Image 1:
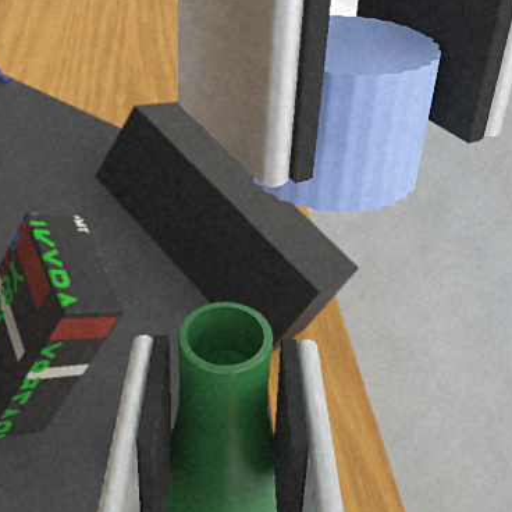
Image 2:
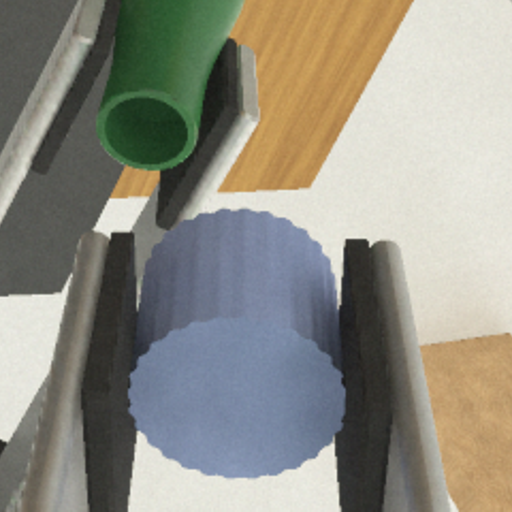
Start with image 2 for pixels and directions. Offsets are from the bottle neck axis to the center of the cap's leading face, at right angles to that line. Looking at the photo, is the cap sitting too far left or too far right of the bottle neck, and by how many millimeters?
Too far right, 13.5 mm
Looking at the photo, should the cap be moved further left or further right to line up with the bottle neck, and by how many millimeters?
Further left, 13.5 mm
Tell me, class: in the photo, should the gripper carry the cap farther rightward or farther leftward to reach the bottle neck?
It should carry it farther leftward.
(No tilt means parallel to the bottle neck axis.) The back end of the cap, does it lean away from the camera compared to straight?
No
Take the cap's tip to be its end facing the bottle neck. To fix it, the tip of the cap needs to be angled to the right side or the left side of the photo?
It needs to be angled to the right side.
